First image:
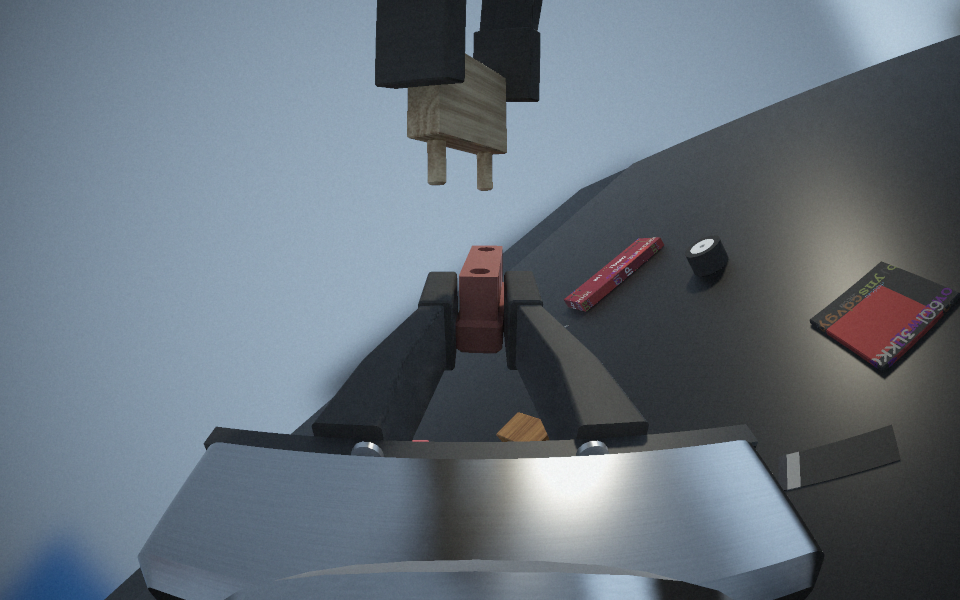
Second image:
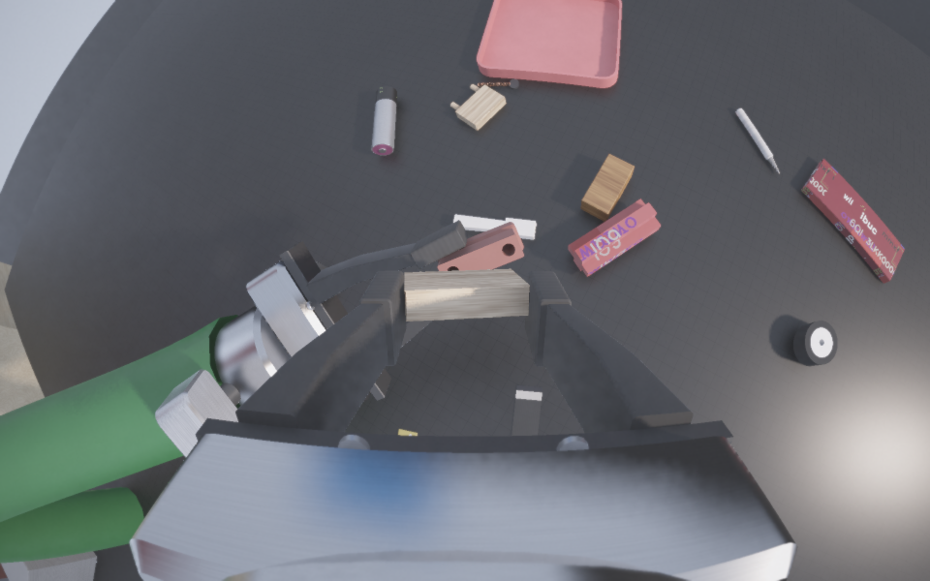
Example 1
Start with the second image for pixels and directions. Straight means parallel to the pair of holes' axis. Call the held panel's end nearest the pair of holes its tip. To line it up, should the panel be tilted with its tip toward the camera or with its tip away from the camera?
Tilt it 6° with its tip toward the camera.
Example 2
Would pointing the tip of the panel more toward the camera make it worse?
No
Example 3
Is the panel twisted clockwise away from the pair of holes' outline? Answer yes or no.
Yes
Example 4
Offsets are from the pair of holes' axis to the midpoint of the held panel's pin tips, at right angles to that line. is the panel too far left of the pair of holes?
yes
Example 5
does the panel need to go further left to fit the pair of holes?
no
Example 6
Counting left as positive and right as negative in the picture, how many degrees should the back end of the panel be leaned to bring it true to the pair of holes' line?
9°
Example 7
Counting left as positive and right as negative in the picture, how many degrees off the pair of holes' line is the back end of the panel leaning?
-9°
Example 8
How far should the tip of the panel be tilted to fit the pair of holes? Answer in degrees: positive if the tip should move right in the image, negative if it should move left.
+9°
